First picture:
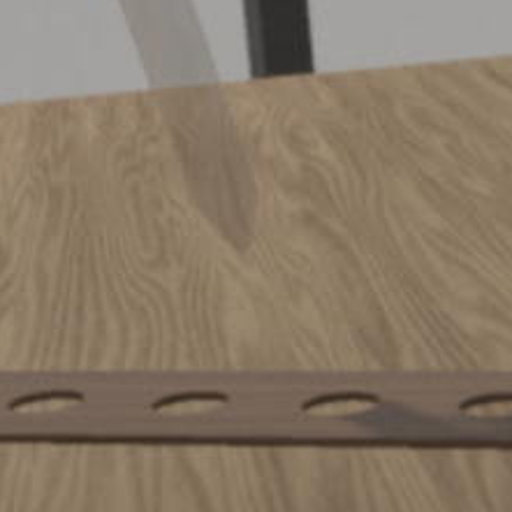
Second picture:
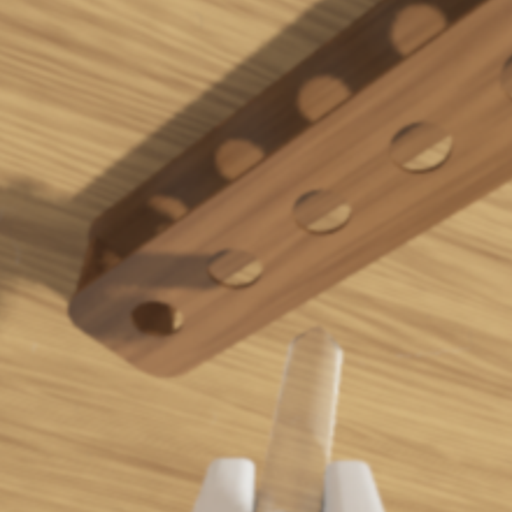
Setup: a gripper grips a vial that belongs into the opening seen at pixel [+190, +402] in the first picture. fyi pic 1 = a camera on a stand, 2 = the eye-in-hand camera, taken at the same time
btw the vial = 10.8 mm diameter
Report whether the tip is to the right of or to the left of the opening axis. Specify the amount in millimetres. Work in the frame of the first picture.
Right, 11.7 mm
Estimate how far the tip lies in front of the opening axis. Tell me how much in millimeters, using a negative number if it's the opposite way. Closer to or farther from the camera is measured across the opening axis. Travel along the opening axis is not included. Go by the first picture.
-5.0
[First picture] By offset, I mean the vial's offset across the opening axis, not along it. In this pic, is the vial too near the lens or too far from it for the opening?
Too far
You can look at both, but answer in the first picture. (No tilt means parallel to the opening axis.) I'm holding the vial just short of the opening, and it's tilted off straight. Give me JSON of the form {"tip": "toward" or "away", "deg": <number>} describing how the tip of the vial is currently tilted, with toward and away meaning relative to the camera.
{"tip": "away", "deg": 12}
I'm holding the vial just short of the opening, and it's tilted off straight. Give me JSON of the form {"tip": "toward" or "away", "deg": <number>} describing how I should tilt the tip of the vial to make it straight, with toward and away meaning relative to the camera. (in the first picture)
{"tip": "toward", "deg": 12}
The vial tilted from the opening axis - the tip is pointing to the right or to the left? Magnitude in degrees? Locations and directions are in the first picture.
Right, 13°
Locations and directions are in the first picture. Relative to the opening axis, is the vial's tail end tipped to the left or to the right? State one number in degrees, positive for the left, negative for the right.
13
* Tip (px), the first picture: [244, 247]
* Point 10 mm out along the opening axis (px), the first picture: [183, 343]
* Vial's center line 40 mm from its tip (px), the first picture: [164, 23]
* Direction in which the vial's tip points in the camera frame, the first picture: [0.26, 0.83, 0.50]
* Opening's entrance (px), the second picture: [321, 212]
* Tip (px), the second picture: [318, 331]
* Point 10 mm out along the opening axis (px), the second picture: [321, 242]
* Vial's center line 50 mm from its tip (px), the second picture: [293, 483]
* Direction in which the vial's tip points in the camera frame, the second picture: [0.10, -0.47, 0.88]
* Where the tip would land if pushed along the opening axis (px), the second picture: [317, 255]
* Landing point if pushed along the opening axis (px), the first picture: [259, 386]
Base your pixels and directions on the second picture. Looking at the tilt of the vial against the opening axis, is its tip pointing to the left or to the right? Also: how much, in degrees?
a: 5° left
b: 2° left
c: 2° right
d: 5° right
d
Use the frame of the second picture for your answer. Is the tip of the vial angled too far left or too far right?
Too far right
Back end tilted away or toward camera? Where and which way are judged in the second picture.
toward
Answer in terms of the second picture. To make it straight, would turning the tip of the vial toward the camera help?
Yes
